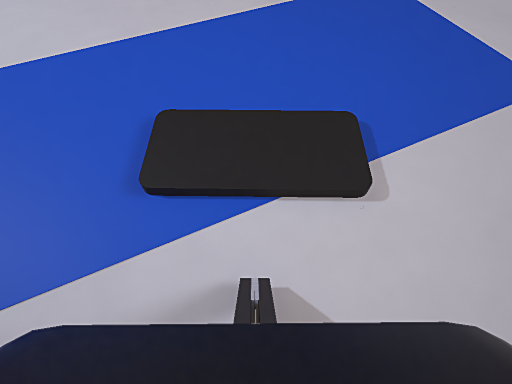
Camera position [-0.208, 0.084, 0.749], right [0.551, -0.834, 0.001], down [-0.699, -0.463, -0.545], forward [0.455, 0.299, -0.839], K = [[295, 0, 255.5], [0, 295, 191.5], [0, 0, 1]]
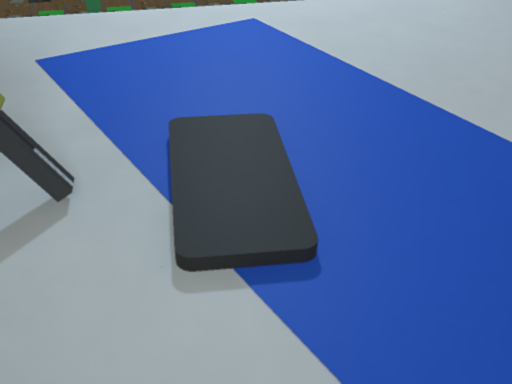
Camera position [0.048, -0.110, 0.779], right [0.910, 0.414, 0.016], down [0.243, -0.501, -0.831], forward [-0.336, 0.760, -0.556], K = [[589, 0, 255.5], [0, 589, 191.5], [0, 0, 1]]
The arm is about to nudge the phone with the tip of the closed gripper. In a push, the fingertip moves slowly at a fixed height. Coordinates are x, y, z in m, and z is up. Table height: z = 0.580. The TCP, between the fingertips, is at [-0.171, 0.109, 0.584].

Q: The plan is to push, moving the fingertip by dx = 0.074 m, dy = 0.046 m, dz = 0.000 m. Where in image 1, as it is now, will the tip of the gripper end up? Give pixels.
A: [258, 162]

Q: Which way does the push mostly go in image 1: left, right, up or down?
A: up

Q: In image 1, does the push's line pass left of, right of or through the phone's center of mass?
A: Through it

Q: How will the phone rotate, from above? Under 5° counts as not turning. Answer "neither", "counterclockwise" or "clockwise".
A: neither
